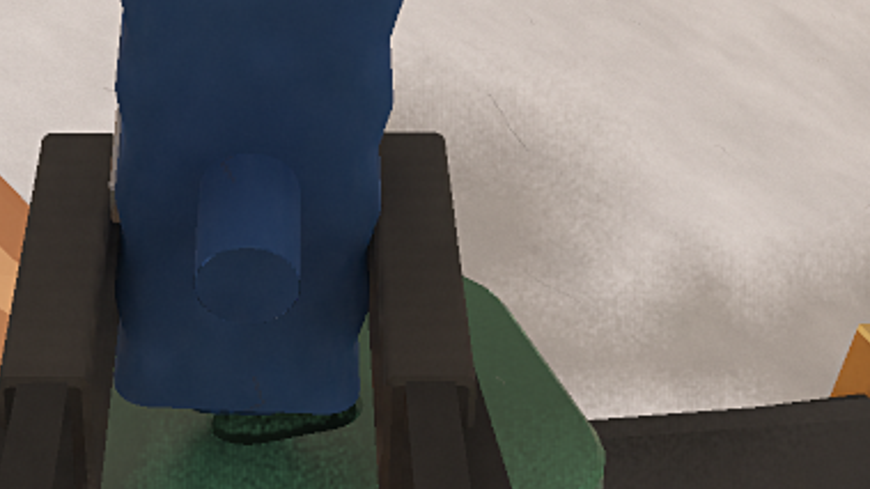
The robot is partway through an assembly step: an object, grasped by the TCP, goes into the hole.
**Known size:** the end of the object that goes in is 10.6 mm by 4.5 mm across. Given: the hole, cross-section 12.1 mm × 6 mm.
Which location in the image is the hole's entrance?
x=284, y=411
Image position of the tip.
x=234, y=399
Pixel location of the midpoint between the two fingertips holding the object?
x=244, y=198
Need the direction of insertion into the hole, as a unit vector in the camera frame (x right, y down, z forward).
[0.00, 0.83, 0.56]
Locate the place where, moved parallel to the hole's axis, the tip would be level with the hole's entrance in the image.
x=234, y=418
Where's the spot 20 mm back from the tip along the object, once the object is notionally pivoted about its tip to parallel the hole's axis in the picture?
x=230, y=186
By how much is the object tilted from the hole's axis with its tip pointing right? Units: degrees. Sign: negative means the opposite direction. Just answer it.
-3
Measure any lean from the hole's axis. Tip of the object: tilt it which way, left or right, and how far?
3° to the right
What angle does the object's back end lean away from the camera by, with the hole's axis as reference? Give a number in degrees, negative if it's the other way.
-9
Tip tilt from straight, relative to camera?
9° away from the camera.
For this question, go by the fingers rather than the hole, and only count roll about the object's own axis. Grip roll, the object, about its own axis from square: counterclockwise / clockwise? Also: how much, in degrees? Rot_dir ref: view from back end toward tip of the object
0 deg
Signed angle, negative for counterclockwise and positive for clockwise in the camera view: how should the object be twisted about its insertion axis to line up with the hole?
-17°
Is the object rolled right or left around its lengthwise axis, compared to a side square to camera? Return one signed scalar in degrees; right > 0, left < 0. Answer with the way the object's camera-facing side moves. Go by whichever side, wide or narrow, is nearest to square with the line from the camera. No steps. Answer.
1
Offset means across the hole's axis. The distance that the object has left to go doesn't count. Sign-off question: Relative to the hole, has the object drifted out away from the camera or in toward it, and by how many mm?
In toward the camera, 0.9 mm
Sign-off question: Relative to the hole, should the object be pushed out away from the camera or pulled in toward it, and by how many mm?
Out away from the camera, 0.9 mm
